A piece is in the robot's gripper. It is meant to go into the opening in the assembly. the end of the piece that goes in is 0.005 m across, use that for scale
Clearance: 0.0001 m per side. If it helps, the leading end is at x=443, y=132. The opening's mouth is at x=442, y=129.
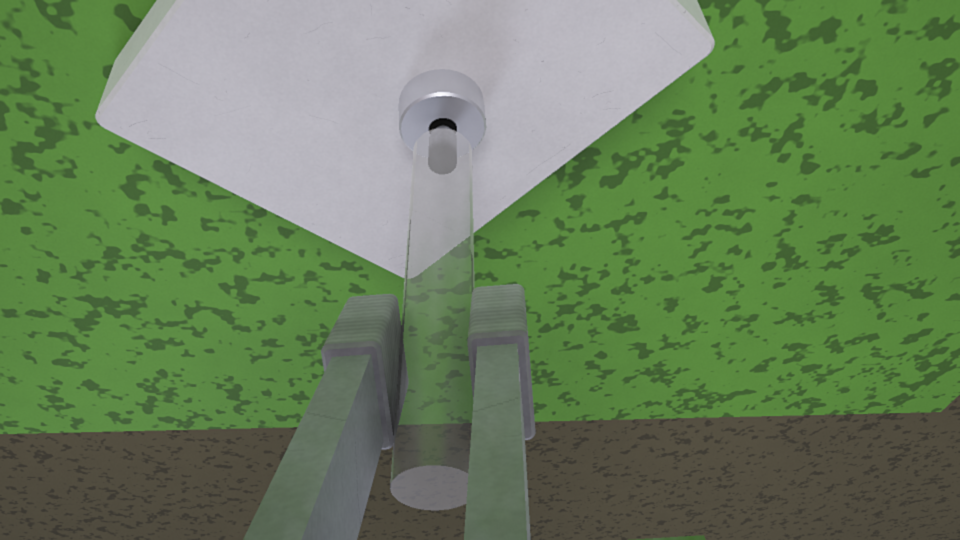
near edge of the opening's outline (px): x=442, y=117
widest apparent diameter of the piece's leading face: 17 px
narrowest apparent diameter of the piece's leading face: 14 px
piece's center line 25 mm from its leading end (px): x=440, y=223
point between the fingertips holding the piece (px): x=439, y=337
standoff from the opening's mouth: 1 mm
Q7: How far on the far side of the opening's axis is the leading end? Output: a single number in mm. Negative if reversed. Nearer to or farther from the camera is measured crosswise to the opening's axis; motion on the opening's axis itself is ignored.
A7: 0
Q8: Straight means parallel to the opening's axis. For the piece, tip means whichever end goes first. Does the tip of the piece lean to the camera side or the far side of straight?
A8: It leans to the far side, by 6°.
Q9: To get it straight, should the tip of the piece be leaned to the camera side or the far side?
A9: Lean it 6° to the camera side.
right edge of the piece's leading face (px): x=451, y=132
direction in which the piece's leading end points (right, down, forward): [-0.02, -0.71, 0.70]
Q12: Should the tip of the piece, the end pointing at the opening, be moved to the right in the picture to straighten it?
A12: No
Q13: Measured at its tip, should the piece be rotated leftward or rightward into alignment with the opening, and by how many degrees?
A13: Leftward, 3°
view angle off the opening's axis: 41°
